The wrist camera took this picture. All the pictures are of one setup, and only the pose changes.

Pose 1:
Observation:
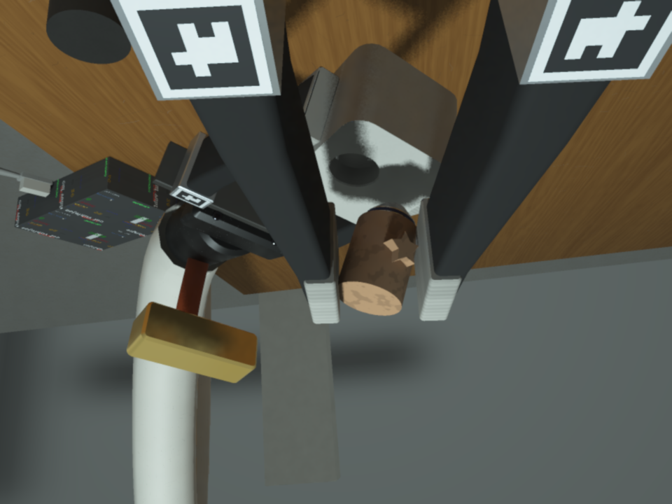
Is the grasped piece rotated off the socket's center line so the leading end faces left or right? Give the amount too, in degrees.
9° right
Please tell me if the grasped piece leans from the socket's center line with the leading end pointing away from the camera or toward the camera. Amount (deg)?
1° away
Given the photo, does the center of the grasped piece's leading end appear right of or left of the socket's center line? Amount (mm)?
14.0 mm right
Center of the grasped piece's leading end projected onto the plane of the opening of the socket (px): (396, 178)

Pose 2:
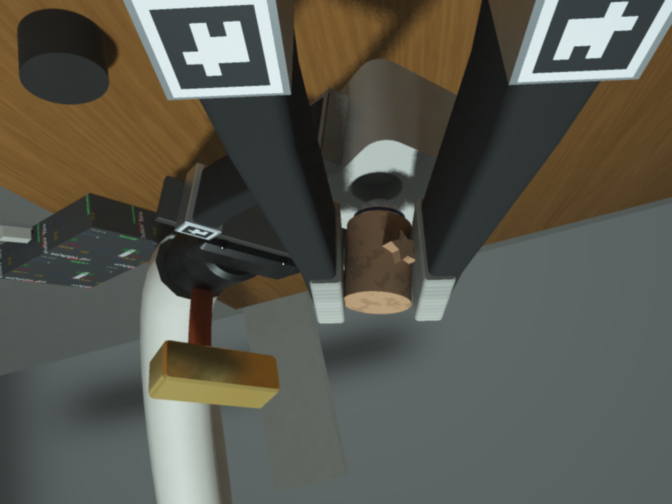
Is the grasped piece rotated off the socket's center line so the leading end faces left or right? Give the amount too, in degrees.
5° right
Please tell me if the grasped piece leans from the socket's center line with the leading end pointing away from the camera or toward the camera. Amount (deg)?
4° toward
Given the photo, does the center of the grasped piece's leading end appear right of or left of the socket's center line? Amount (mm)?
0.7 mm right
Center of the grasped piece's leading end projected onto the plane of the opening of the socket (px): (378, 185)

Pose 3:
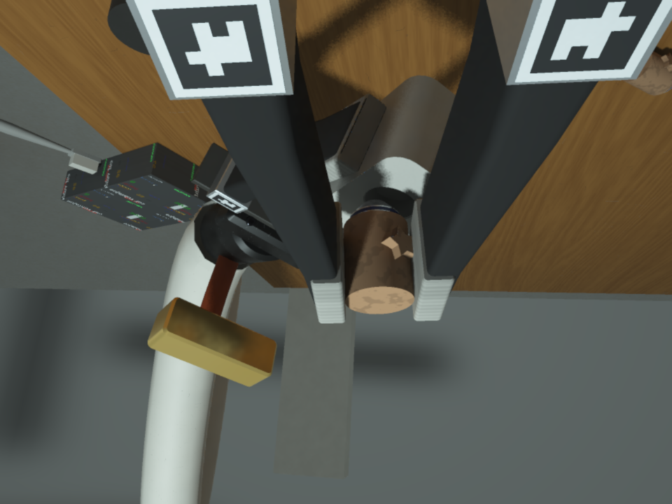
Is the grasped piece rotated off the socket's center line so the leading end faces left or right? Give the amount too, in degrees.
16° left
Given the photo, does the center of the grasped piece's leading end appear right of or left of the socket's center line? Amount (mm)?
4.5 mm left
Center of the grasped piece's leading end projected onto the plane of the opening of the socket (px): (375, 201)

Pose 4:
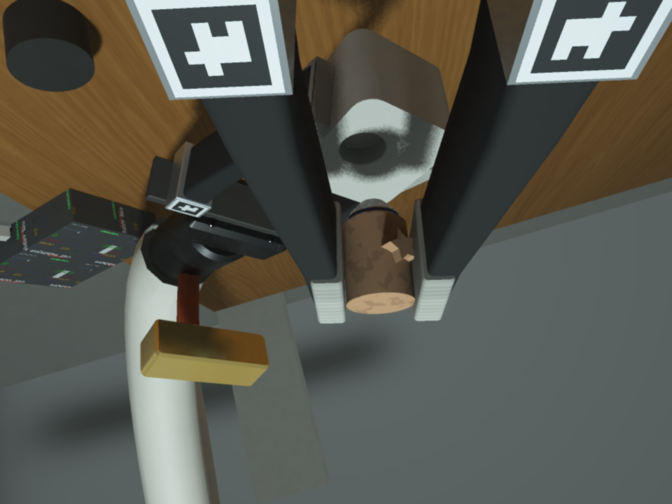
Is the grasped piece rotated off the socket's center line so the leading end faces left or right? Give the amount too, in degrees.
1° right
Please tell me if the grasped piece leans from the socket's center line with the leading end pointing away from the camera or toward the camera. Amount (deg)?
6° toward
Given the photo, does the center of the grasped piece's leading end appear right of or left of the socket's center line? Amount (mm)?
0.9 mm right
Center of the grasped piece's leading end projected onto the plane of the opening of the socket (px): (364, 139)

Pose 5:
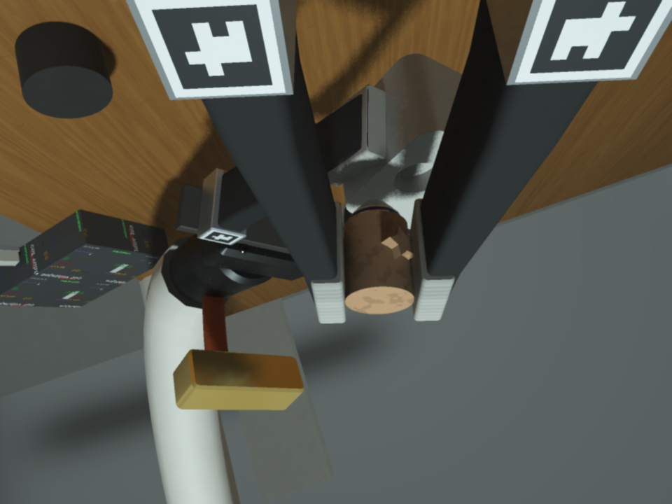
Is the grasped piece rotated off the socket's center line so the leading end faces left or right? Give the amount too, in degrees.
6° right
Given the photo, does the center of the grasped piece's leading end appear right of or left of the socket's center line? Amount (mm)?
15.6 mm left
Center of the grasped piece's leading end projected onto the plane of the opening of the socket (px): (369, 178)

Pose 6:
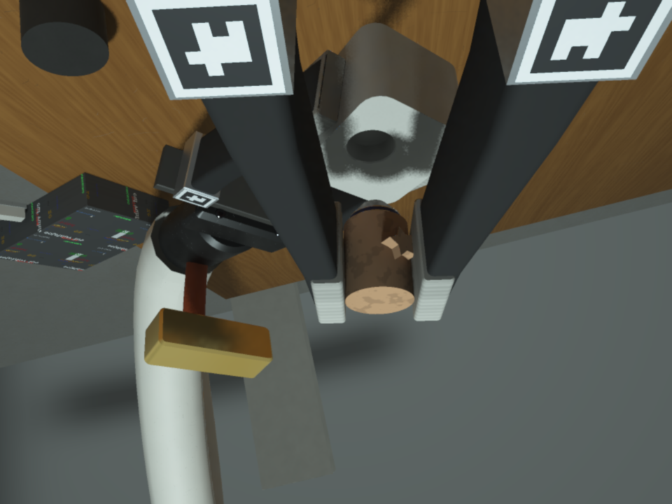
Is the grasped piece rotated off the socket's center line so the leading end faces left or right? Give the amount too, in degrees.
0°
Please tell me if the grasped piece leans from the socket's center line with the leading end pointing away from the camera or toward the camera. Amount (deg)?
0°
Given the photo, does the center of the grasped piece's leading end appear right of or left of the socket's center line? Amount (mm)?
0.0 mm
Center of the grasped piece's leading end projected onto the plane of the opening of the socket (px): (370, 147)

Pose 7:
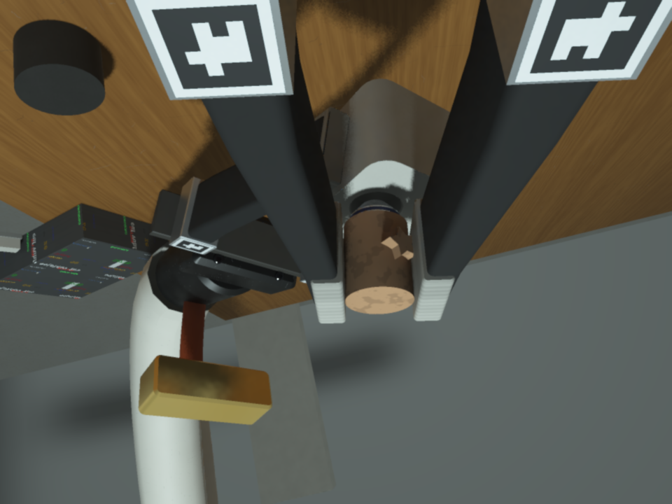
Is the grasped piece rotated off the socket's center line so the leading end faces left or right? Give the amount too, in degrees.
0°
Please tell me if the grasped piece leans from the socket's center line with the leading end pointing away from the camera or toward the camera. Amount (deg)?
1° toward
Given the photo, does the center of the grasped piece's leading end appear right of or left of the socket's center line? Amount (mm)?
0.5 mm left
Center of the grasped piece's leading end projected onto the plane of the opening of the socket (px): (374, 203)

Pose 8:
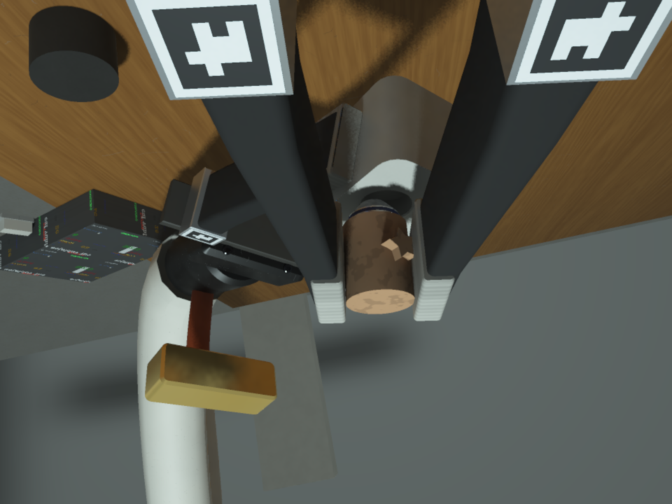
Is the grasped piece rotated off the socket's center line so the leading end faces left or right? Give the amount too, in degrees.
3° left
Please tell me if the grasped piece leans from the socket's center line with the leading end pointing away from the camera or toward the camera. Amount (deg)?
3° toward
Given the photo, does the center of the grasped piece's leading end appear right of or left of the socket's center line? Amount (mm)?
4.3 mm left
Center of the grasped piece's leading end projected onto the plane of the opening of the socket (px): (372, 201)
